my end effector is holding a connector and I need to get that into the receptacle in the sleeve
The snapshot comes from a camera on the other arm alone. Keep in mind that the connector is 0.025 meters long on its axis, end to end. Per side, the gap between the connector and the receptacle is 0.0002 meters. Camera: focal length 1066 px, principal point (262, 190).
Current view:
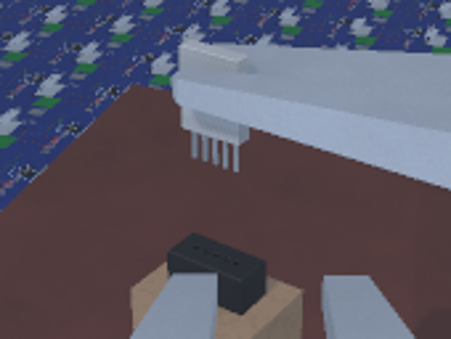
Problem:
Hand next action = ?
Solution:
It's lined up and straight, so guide it straight in.
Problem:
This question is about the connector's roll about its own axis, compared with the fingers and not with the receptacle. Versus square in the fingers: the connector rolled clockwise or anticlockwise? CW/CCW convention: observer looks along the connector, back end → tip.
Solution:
clockwise
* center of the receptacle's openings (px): (216, 254)
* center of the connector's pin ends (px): (215, 163)
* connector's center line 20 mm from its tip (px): (213, 72)
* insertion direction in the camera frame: [-0.01, 0.86, 0.52]
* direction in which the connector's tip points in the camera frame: [0.00, 0.86, 0.51]
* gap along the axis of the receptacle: 22.1 mm
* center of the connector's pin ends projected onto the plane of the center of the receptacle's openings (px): (217, 254)
